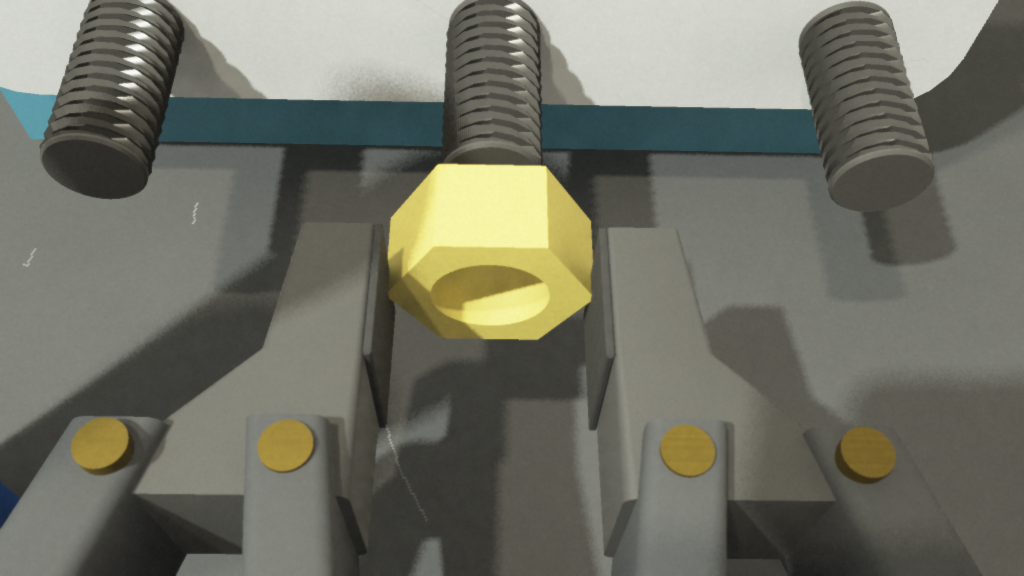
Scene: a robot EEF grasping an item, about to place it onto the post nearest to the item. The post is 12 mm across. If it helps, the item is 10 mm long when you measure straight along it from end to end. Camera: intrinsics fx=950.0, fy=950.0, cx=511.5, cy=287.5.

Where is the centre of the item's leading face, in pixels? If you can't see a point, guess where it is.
(491, 217)
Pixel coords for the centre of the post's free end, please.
(491, 177)
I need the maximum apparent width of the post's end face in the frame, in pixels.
100 px
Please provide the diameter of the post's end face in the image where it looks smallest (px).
61 px
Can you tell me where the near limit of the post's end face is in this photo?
(492, 145)
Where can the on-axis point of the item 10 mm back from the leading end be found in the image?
(490, 294)
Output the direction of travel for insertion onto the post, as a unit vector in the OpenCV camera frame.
[0.00, -0.86, 0.51]
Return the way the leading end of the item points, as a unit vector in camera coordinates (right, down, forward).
[0.00, -0.86, 0.51]
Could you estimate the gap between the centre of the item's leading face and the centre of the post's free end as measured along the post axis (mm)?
5.5 mm
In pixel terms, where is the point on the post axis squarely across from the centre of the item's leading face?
(491, 217)
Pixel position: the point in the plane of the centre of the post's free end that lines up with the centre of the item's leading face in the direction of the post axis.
(491, 177)
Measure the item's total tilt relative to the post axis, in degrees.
0 degrees
